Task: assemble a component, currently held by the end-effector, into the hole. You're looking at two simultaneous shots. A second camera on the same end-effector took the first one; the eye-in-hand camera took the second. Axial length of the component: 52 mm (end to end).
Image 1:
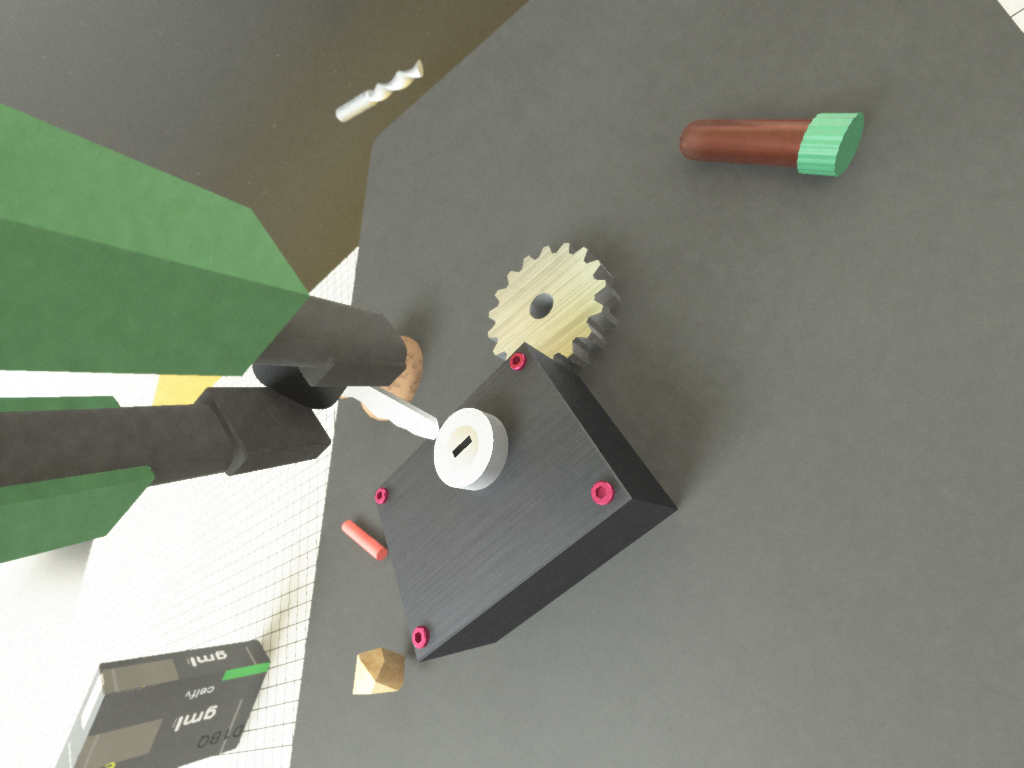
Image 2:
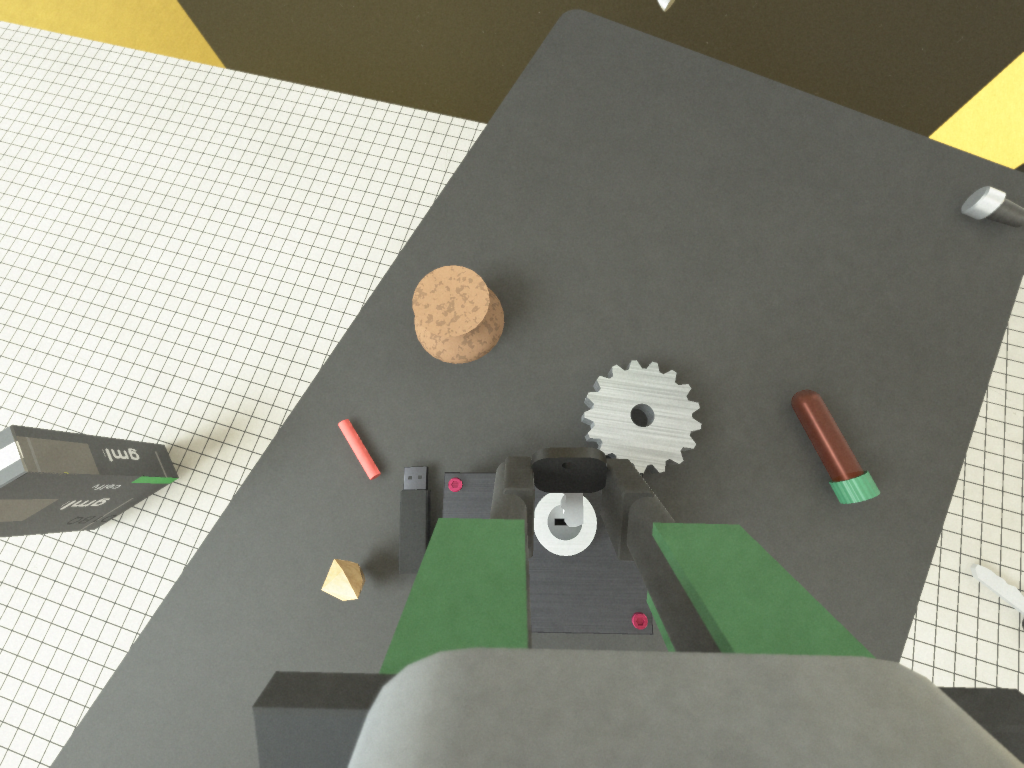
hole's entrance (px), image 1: [462, 446]
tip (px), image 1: [436, 434]
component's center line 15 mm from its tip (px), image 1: [393, 411]
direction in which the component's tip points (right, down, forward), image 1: [0.77, 0.50, 0.39]
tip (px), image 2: [572, 523]
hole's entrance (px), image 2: [564, 522]
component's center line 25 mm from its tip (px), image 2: [570, 494]
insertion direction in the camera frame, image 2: [0.04, 0.24, 0.97]
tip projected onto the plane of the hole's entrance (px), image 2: [569, 521]
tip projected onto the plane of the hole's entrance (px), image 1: [465, 442]

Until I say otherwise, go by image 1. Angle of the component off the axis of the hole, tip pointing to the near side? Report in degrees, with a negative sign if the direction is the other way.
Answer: 24.0

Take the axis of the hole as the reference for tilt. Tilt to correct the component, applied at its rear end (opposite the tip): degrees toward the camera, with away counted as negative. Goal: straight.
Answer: 24.0°

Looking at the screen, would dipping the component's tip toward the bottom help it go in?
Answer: No

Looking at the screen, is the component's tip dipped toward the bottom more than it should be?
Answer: Yes

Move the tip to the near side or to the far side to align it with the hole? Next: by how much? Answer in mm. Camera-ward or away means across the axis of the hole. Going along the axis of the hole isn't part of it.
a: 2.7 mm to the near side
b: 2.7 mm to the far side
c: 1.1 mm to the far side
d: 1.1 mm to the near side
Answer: c

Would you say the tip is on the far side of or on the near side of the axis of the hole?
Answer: near side

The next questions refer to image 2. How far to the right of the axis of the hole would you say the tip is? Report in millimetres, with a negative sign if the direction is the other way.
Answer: 1.9
